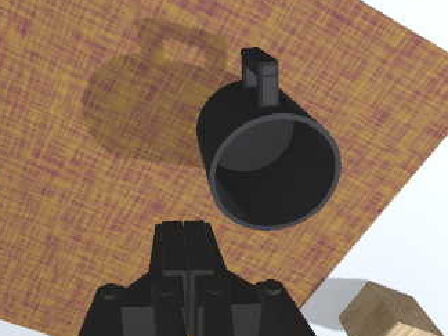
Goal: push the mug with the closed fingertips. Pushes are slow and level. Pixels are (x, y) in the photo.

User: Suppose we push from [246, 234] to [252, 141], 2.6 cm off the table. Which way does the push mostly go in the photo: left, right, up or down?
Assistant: up

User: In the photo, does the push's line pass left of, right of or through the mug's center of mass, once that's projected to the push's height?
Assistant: Through it

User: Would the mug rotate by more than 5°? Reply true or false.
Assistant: false
